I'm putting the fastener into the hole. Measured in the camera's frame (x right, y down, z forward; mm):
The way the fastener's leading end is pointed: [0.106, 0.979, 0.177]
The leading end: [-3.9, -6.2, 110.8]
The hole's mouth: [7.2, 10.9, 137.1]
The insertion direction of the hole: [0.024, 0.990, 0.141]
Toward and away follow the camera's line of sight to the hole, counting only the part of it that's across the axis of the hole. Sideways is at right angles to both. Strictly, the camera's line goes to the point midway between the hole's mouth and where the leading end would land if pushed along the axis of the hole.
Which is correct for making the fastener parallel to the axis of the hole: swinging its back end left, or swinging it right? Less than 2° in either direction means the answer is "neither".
Right

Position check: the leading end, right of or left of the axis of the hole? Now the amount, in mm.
Left, 10.4 mm

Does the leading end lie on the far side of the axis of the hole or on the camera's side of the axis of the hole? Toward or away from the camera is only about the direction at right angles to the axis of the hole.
Camera's side

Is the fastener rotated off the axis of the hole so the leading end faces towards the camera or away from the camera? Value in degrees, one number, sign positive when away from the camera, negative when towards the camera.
2
